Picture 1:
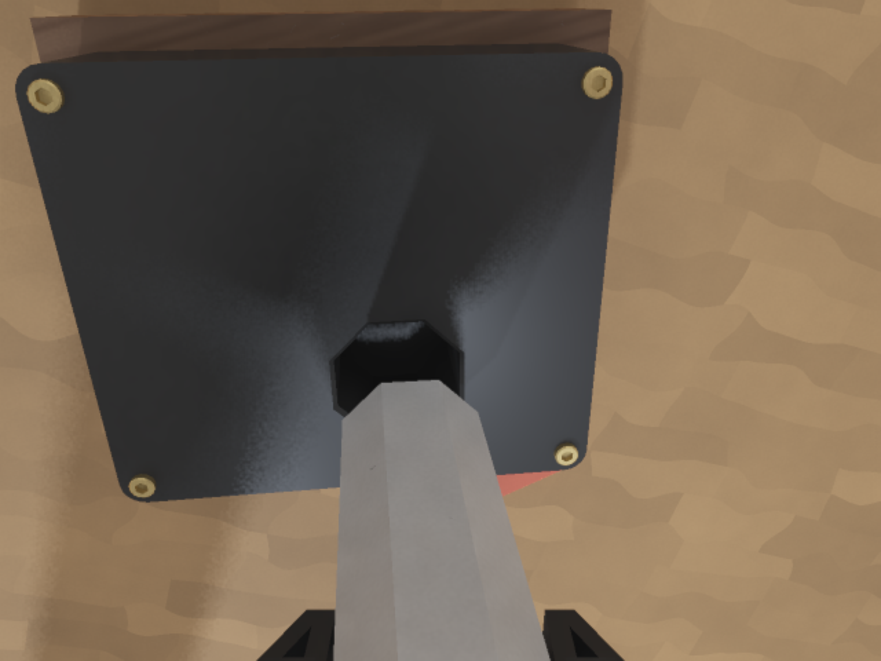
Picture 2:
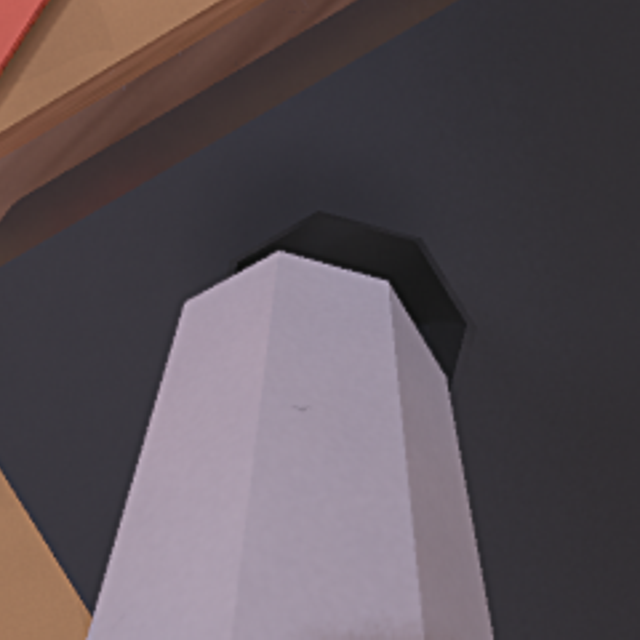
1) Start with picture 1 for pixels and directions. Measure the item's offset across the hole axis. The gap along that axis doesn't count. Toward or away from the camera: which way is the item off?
Away from the camera
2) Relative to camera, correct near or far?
Near
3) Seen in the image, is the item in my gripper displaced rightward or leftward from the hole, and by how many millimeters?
Rightward, 1.3 mm
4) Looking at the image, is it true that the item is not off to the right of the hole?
No
